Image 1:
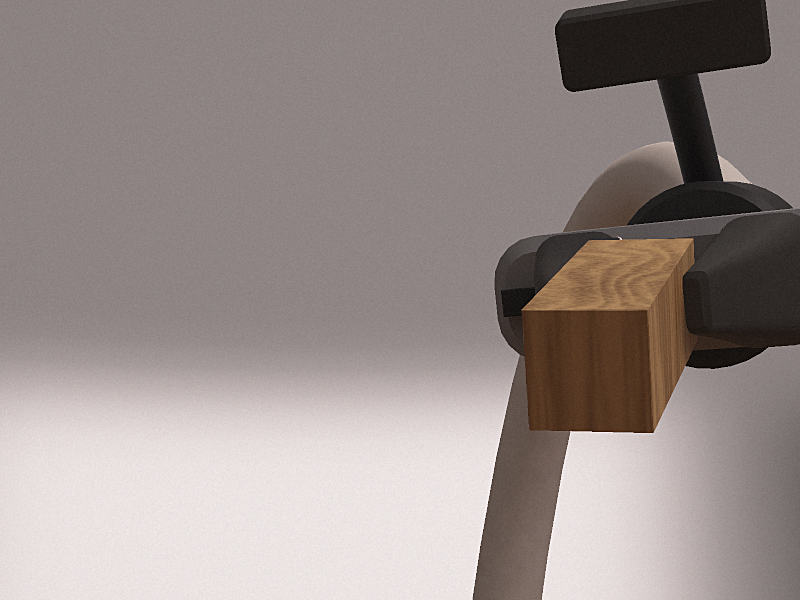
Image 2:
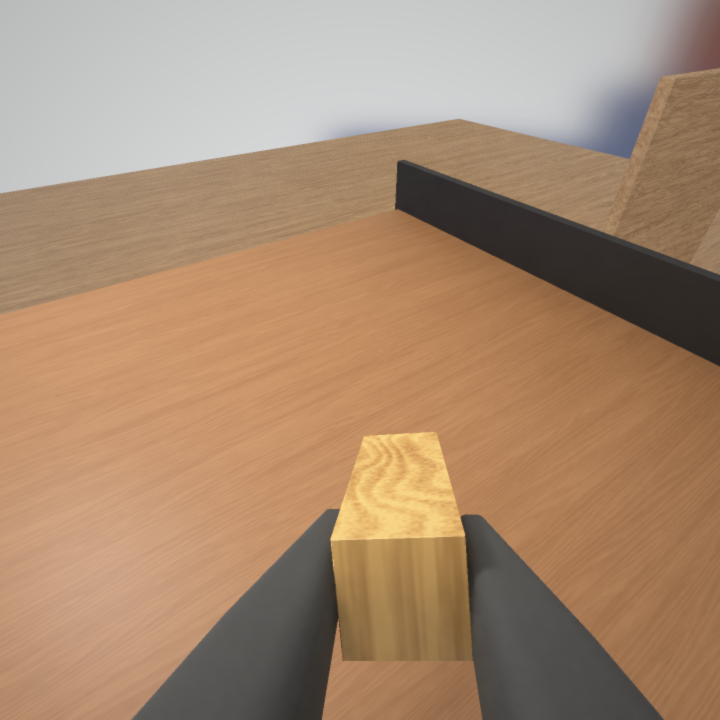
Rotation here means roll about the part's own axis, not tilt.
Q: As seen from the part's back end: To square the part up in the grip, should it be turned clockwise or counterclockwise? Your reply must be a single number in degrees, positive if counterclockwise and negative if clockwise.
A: -5
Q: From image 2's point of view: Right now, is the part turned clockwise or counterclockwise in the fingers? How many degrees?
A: Counterclockwise, 5°
